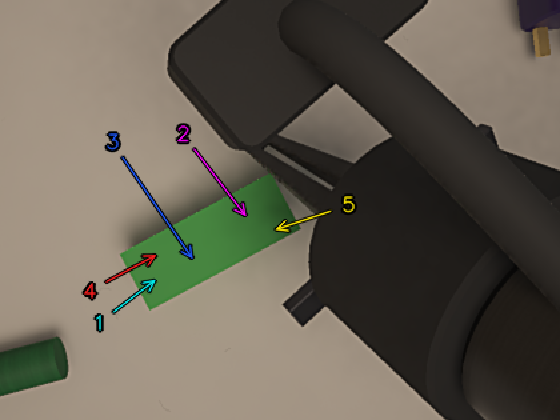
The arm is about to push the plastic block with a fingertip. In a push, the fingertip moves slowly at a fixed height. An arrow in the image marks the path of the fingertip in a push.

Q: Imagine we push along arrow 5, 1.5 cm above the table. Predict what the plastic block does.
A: It slides along with almost no turn.
